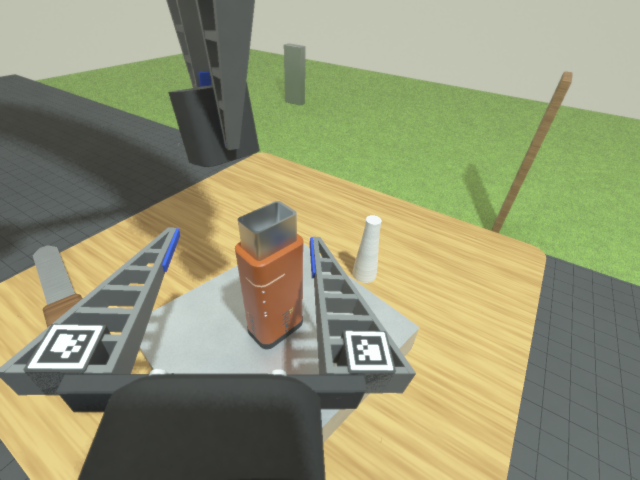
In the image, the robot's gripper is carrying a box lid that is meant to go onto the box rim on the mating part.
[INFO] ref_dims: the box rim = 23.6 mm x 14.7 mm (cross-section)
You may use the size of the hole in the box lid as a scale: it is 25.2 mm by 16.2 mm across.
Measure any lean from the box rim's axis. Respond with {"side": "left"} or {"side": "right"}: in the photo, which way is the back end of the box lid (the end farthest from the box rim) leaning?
{"side": "left"}

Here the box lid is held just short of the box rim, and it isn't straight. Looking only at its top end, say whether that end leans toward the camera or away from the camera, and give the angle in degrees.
Away from the camera, 12.4°

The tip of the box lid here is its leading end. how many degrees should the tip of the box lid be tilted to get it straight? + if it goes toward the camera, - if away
-12.4°

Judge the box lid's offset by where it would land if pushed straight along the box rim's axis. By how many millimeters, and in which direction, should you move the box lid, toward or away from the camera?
27.9 mm toward the camera

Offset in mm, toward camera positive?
-27.9 mm

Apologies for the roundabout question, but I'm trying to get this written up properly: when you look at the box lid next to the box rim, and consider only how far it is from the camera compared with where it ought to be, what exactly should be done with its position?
Move it closer to the camera

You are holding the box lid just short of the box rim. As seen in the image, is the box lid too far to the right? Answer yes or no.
No
